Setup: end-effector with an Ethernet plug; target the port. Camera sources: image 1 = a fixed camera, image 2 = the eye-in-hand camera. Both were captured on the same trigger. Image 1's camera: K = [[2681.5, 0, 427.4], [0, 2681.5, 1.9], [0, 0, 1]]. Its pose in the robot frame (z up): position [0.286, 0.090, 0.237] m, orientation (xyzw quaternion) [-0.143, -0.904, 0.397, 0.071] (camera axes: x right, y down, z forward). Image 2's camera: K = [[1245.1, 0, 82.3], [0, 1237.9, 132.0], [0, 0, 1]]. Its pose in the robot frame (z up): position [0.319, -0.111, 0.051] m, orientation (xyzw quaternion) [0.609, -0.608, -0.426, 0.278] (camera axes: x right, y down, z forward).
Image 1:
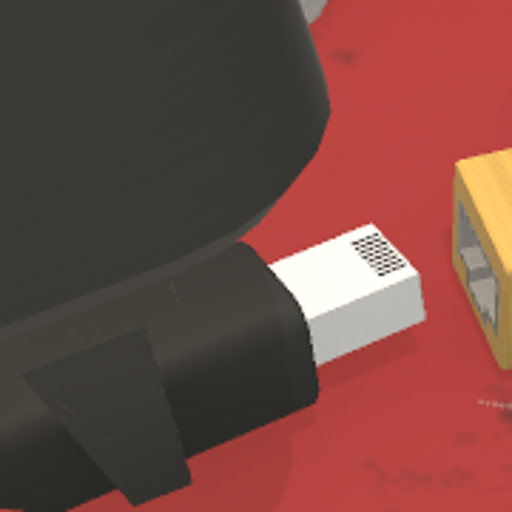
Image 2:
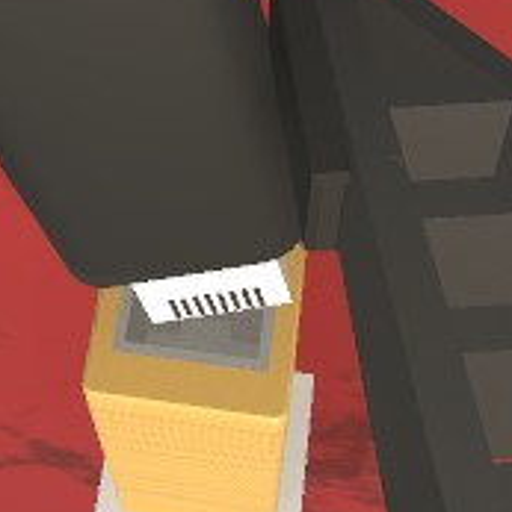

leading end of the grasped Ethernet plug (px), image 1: [399, 270]
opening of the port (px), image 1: [478, 266]
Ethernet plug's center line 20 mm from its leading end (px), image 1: [241, 336]
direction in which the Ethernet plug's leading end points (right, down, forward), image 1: [0.87, -0.33, 0.35]
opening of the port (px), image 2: [195, 314]
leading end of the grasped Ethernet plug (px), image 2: [218, 278]
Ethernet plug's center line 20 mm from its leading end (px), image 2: [165, 157]
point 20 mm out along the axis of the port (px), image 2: [189, 217]
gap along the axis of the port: 9 mm
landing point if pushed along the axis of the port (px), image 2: [219, 317]
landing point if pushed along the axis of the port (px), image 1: [472, 253]
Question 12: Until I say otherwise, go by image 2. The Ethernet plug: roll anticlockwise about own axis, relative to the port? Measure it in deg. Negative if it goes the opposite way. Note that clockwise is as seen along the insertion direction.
13
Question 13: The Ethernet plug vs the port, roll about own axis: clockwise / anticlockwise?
anticlockwise
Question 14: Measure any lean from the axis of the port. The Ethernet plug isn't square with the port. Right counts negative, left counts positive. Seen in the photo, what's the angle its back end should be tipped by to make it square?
-10°
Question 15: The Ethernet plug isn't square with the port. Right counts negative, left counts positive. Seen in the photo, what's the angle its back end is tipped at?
10°
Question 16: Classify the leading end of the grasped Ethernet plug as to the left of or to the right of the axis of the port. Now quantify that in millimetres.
2 mm right
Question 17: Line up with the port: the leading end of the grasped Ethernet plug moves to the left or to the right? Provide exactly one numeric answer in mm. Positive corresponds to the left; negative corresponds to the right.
2
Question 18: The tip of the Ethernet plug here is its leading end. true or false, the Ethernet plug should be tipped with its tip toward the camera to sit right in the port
false
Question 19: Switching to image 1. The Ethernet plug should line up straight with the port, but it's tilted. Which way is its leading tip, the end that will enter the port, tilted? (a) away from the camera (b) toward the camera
a
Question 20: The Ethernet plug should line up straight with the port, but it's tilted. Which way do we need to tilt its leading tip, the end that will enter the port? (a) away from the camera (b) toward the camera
b
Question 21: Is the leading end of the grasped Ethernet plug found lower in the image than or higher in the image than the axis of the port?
higher
